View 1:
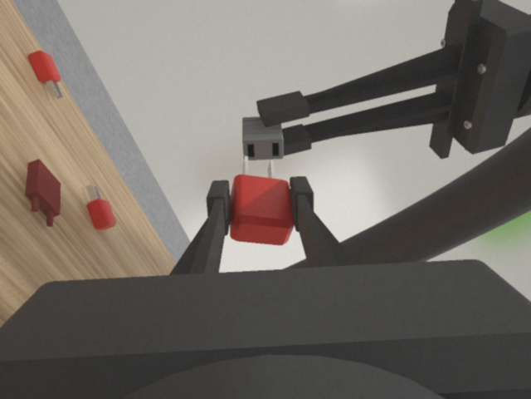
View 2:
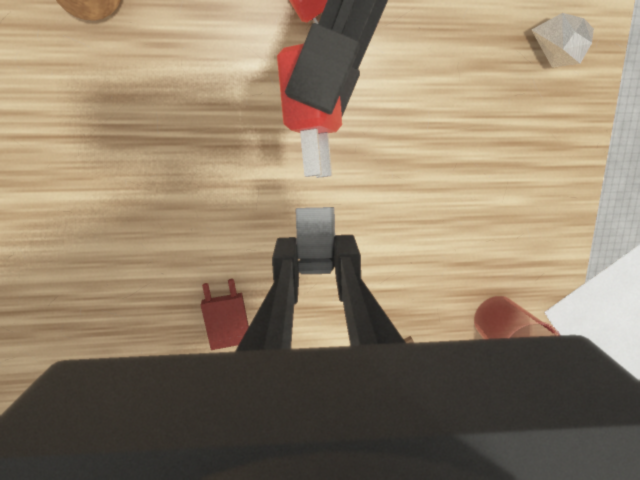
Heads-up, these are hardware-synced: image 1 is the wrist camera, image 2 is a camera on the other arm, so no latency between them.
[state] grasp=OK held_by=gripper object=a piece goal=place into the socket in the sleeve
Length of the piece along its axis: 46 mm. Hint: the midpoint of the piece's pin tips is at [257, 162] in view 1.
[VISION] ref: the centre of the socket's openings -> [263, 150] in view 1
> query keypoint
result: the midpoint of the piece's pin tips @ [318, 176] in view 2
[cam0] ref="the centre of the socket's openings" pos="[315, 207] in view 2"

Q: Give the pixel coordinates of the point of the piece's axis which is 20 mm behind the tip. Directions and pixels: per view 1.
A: [259, 190]
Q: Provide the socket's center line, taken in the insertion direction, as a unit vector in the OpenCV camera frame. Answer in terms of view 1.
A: [-0.04, -0.67, 0.74]
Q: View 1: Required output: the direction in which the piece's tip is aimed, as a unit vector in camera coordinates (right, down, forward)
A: [-0.05, -0.71, 0.70]
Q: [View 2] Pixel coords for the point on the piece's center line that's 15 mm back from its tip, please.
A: [315, 136]
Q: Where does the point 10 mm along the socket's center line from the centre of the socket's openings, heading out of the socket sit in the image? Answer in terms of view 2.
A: [315, 180]
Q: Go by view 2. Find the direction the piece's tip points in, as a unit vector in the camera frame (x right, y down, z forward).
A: [0.09, 0.99, 0.07]
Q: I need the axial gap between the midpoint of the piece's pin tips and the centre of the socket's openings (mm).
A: 12 mm
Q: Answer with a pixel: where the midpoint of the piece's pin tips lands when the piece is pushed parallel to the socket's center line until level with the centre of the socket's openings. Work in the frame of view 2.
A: [319, 207]
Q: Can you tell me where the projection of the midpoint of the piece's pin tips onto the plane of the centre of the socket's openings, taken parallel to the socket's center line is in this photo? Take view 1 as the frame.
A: [257, 148]
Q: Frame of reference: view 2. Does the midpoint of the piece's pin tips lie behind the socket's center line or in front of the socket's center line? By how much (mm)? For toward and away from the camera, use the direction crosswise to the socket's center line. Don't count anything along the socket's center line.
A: Behind, 3 mm
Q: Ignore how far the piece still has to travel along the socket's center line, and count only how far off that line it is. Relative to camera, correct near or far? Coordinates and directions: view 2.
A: Near
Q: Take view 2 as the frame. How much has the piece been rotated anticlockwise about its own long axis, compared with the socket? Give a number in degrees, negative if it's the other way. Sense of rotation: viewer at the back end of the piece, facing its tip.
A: -14
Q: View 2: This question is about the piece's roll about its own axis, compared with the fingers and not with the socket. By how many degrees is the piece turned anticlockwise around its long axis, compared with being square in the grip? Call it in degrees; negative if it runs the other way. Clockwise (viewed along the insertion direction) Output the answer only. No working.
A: -14
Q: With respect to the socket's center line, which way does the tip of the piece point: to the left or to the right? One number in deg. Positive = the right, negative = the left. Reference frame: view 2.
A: 4
